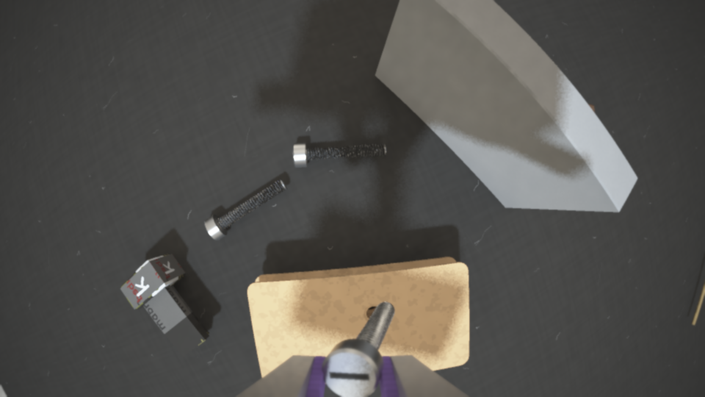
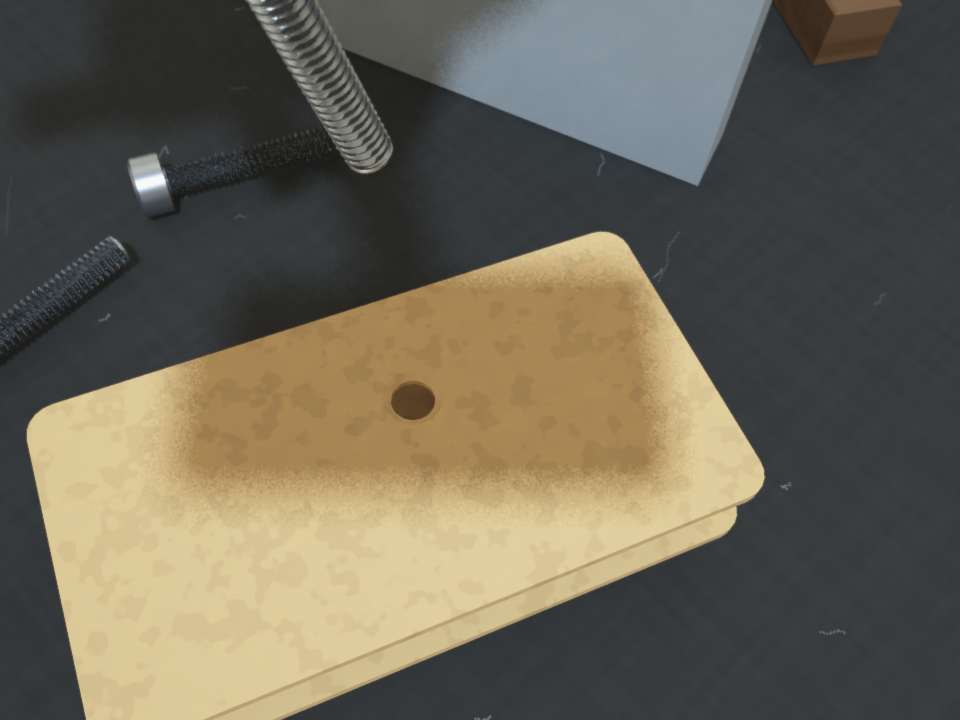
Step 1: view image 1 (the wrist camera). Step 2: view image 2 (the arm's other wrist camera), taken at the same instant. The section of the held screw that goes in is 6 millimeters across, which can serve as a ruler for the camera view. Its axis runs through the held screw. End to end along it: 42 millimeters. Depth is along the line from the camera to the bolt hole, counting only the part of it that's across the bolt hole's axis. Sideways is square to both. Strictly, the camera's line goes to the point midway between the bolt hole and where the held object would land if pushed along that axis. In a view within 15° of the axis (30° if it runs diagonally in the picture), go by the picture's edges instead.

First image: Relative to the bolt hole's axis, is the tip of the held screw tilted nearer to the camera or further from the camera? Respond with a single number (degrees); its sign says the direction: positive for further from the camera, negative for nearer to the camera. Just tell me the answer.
7

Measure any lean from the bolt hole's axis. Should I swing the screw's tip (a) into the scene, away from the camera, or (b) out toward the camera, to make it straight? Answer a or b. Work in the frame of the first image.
b

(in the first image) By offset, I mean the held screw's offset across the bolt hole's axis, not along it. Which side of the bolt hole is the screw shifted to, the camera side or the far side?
The camera side, 13.1 mm.

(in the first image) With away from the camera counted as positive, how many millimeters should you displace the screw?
13.1 mm

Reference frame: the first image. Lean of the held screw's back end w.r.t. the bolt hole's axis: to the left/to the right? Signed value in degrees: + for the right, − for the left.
-16

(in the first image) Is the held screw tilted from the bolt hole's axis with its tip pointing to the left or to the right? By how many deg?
Right, 16 degrees
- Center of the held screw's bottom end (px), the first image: [385, 310]
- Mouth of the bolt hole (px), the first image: [374, 314]
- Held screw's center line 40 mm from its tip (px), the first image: [351, 371]
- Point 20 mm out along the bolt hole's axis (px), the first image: [380, 331]
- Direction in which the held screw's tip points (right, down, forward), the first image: [0.25, 0.01, 0.97]
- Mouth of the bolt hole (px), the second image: [412, 397]
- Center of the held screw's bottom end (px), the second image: [370, 154]
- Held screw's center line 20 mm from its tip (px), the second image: [301, 33]
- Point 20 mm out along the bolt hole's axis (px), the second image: [410, 321]
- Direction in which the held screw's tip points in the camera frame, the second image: [0.25, 0.42, 0.88]
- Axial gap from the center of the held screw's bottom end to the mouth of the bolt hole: 36.2 mm
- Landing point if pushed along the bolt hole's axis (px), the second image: [382, 321]
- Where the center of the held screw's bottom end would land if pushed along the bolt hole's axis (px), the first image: [372, 282]

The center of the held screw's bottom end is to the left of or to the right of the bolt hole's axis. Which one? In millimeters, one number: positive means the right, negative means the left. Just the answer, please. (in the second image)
-3.9

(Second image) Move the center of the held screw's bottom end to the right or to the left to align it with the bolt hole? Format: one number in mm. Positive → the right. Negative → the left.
3.9

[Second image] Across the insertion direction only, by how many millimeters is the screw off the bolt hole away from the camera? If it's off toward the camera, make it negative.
+13.2 mm

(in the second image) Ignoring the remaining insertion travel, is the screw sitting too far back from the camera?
Yes.
